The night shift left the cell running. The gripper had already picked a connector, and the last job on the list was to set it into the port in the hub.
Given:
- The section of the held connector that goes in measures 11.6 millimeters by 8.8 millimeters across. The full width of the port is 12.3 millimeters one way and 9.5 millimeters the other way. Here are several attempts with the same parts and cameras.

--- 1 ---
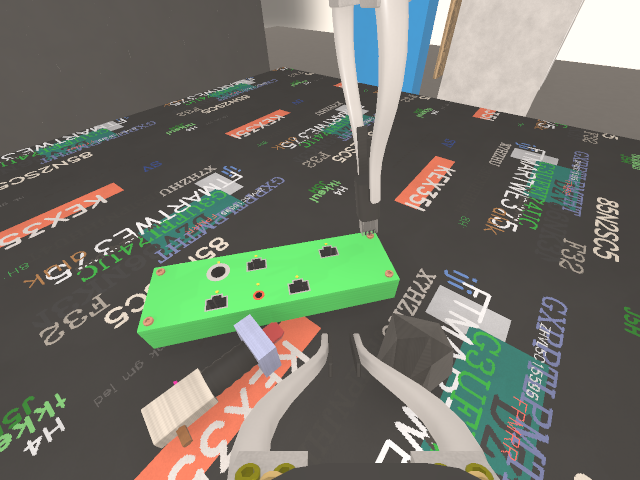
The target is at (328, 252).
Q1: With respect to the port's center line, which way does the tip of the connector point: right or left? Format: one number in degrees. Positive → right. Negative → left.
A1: +7.4

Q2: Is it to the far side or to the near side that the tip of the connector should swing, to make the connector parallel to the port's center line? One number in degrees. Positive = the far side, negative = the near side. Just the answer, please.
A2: +2.1

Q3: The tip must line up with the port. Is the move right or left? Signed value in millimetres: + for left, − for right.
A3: +28

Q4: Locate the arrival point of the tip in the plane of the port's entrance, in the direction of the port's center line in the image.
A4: (367, 243)

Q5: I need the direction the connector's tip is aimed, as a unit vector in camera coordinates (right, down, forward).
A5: [0.13, 0.74, 0.66]

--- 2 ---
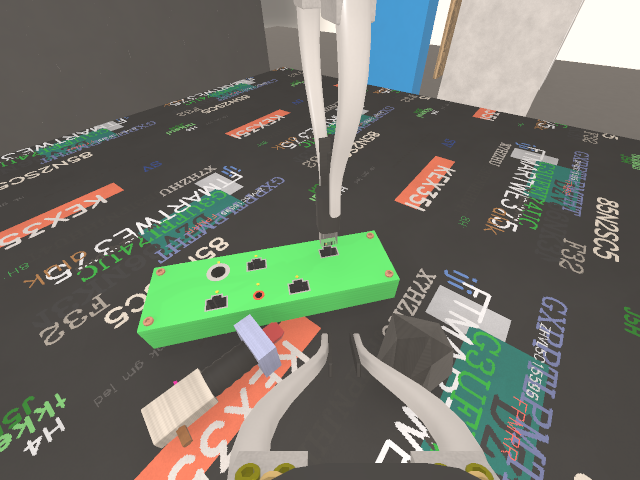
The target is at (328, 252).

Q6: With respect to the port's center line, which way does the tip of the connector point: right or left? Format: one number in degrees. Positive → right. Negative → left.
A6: +0.1

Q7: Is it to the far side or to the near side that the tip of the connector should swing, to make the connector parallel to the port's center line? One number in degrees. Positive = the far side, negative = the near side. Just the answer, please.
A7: +0.1

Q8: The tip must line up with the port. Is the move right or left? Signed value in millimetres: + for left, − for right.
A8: 0

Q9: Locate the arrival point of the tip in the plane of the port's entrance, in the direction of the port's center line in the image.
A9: (328, 252)

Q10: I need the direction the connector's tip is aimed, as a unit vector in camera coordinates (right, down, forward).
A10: [0.01, 0.71, 0.70]

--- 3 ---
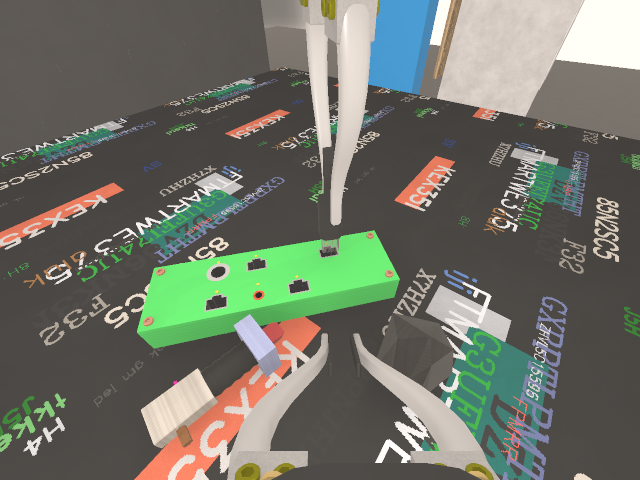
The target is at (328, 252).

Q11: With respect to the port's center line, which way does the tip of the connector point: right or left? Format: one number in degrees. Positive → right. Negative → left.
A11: +0.2

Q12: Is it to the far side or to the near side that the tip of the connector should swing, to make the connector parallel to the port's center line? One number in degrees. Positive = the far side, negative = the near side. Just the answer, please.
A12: +0.7

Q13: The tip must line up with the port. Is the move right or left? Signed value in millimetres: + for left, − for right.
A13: +1

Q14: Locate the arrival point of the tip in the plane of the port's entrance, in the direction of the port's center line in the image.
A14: (330, 253)

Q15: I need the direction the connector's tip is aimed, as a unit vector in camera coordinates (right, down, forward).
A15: [0.01, 0.72, 0.70]

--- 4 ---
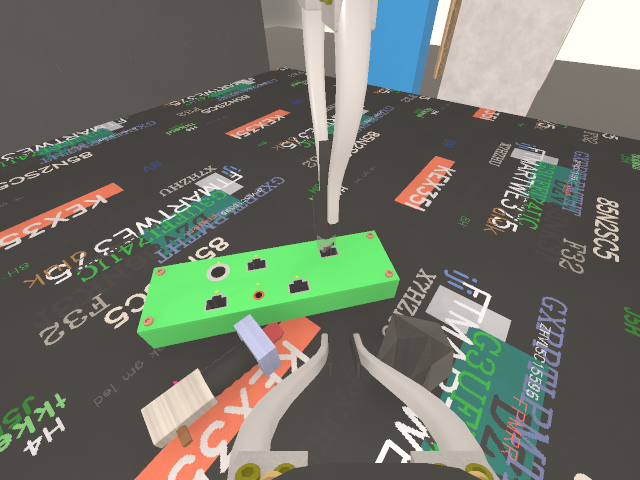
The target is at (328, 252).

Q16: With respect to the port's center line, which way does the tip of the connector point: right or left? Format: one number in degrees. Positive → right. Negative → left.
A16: -0.4

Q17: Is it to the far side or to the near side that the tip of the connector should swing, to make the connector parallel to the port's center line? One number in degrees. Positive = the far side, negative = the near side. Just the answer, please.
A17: -0.8

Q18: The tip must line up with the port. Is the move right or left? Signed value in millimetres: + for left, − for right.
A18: -1

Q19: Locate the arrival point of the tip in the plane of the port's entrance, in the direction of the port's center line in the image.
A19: (326, 255)

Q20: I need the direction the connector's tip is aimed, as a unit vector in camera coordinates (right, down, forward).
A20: [0.00, 0.70, 0.72]

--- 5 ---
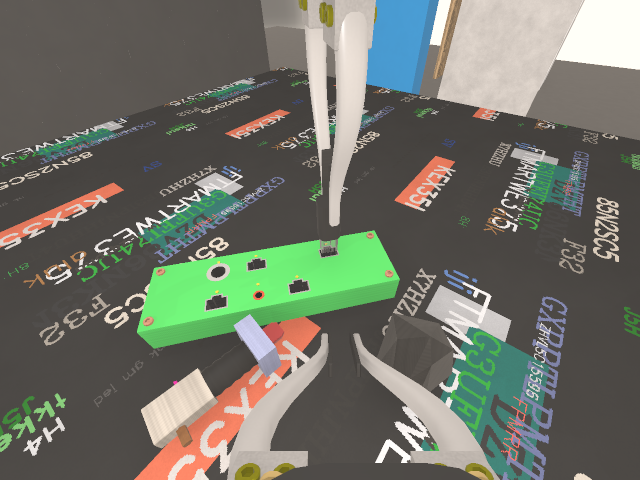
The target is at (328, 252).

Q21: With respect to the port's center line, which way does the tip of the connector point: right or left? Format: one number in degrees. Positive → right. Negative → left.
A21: 0.0

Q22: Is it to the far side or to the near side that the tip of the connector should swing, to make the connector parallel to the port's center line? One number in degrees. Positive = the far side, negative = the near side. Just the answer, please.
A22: 0.0

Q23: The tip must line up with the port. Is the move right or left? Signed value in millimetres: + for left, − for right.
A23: 0

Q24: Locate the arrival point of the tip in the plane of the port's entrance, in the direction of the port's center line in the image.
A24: (328, 252)

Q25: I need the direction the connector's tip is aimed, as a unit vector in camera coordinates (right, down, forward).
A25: [0.01, 0.71, 0.71]
